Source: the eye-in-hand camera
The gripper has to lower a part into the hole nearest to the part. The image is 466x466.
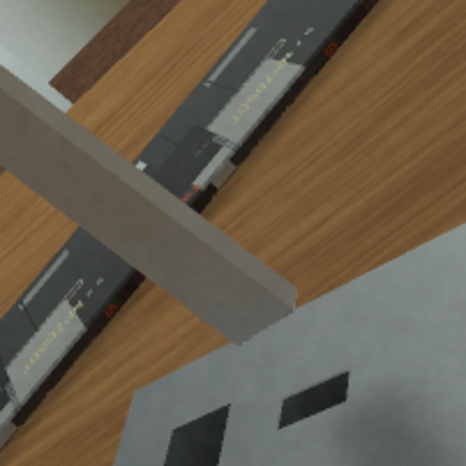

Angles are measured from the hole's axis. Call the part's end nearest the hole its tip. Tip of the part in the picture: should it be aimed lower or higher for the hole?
lower
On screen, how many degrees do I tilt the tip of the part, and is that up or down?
2.6°, down
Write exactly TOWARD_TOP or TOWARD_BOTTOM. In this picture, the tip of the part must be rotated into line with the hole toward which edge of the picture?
TOWARD_BOTTOM
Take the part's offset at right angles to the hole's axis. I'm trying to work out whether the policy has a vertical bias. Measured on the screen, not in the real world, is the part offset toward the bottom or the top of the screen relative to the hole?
Top
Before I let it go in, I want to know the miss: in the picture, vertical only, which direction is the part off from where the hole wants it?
Up
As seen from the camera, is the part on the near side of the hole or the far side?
far
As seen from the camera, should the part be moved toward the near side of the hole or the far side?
near
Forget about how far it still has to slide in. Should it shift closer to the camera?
Yes
